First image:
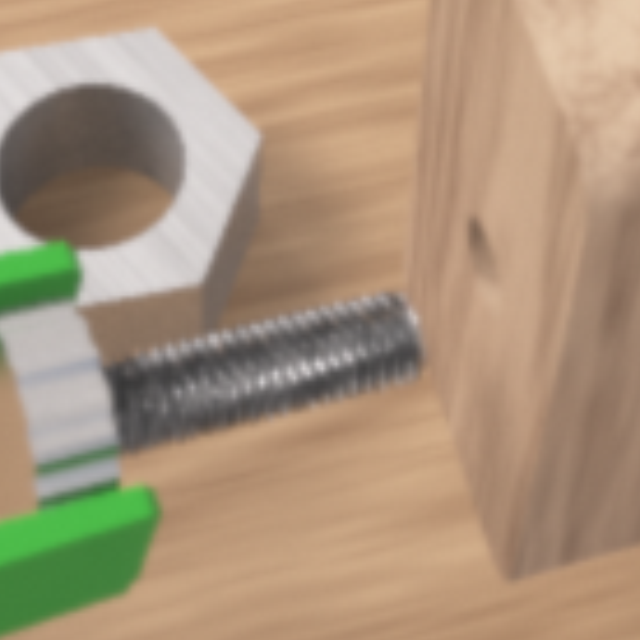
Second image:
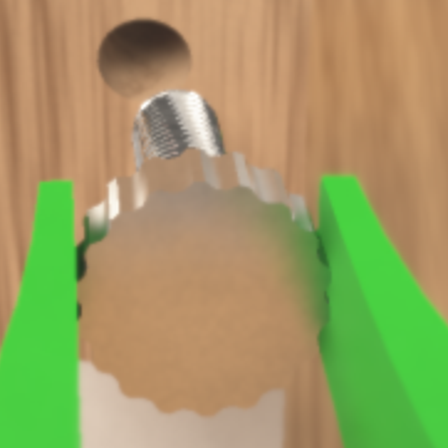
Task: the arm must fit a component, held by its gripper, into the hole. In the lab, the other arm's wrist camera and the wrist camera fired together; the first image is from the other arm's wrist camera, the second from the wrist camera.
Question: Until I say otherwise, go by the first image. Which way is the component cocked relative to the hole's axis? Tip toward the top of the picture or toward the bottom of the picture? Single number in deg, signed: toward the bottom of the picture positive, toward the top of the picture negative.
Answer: 0
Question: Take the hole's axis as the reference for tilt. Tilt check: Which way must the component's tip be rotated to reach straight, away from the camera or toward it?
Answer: The tip must be rotated 12° toward the camera.
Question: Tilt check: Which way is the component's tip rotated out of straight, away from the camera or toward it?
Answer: The tip is rotated 12° away from the camera.
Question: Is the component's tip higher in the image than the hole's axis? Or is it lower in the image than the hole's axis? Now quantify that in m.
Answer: Lower, 0.0039 m
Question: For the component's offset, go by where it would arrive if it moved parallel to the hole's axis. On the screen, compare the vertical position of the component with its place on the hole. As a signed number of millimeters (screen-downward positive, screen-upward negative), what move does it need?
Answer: -3.9 mm
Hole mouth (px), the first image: (484, 267)
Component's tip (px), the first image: (406, 335)
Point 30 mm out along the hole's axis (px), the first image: (142, 352)
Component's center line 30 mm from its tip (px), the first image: (68, 421)
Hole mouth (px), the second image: (144, 61)
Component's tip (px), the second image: (175, 129)
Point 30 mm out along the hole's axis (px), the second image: (127, 250)
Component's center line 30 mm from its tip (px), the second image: (198, 271)
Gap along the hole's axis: 0.0078 m
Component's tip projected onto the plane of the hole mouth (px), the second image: (178, 84)
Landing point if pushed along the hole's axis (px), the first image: (493, 313)
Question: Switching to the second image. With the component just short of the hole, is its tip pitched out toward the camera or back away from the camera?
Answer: Back away from the camera
